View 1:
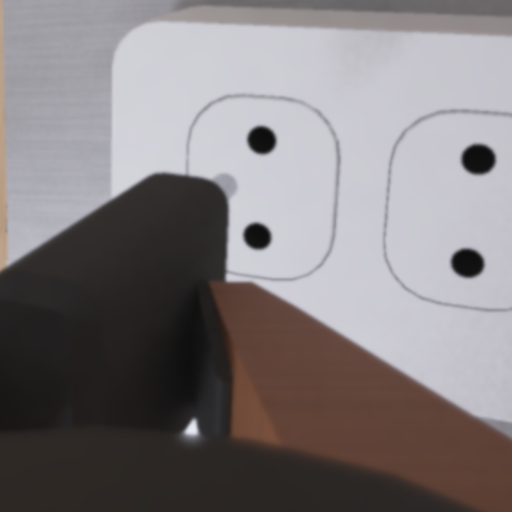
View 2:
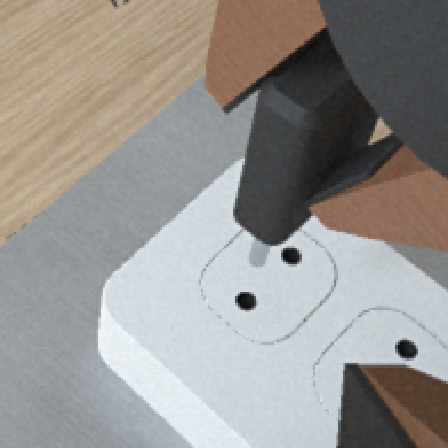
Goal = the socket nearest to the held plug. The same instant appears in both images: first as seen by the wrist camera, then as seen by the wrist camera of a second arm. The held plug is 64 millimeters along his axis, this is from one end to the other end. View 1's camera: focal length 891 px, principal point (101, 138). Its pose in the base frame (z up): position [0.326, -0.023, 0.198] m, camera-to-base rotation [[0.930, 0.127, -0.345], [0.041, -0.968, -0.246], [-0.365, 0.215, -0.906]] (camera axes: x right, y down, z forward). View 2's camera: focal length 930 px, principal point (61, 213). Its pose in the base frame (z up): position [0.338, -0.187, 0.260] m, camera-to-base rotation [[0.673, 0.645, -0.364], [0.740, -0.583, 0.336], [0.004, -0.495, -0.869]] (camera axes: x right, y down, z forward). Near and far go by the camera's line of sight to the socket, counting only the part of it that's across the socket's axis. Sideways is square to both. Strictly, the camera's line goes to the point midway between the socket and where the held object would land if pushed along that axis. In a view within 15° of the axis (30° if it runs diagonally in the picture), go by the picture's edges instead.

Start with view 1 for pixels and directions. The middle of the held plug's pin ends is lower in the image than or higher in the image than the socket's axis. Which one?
lower

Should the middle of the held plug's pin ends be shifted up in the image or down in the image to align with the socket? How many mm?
1.9 mm up

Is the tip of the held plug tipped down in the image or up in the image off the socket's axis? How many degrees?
0.2 degrees down

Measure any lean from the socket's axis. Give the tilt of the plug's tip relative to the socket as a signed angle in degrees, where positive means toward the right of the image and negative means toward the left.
+3.7°

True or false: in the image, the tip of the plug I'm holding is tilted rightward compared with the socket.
True

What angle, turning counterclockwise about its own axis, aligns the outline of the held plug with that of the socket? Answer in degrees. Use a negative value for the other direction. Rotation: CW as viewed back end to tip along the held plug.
0.4

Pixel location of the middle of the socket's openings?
(259, 188)

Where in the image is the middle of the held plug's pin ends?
(223, 240)

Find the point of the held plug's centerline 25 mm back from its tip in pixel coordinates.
(169, 295)

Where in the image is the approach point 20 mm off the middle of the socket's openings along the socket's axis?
(235, 220)

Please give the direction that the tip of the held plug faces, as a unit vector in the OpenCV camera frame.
[0.42, -0.21, 0.88]

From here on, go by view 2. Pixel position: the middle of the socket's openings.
(269, 278)

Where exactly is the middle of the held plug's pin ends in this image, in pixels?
(282, 235)

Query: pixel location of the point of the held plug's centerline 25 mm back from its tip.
(300, 177)

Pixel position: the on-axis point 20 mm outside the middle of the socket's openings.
(285, 243)

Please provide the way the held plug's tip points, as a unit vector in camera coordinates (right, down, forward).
[0.04, 0.54, 0.84]

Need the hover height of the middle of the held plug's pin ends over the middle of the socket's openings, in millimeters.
25.2

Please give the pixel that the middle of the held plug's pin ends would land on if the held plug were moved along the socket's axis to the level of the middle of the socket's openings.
(262, 281)

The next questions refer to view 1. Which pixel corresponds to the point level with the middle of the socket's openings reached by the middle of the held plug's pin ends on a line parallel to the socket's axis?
(255, 198)

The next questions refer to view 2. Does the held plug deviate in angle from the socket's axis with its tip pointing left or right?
right
